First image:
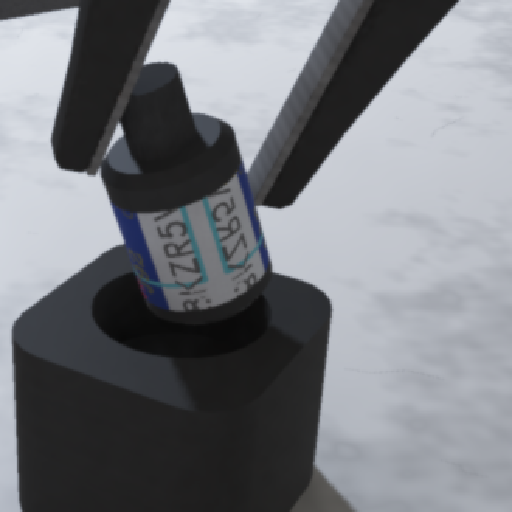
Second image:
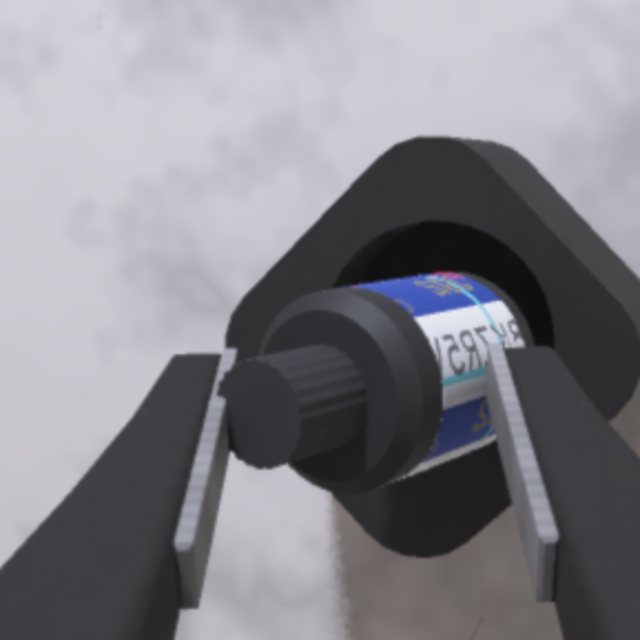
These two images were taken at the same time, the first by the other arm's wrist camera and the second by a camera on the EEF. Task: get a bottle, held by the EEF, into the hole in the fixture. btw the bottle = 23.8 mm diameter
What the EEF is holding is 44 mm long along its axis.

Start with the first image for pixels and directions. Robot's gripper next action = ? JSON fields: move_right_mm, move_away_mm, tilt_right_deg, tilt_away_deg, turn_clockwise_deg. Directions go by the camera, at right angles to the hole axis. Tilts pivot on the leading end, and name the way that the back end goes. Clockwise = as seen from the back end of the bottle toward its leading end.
{"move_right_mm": -5.3, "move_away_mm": 0.0, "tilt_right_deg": 17, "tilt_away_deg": 6, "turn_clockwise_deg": 0}
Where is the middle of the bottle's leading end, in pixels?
[210, 290]
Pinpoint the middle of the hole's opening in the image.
[181, 308]
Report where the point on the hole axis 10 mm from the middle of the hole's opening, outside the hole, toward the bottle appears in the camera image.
[183, 261]
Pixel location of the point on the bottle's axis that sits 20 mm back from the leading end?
[181, 199]
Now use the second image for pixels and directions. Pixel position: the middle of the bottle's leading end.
[464, 358]
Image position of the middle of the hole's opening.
[435, 340]
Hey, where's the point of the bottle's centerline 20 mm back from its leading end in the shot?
[381, 380]
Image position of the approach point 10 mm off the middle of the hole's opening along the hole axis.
[417, 351]
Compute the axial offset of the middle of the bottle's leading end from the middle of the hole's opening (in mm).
4.3
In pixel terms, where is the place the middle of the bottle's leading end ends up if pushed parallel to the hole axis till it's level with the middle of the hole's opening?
[470, 353]
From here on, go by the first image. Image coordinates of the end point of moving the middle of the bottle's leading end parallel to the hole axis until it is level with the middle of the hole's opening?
[209, 310]
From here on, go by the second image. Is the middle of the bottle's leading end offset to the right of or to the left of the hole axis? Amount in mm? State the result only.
5.0 mm right
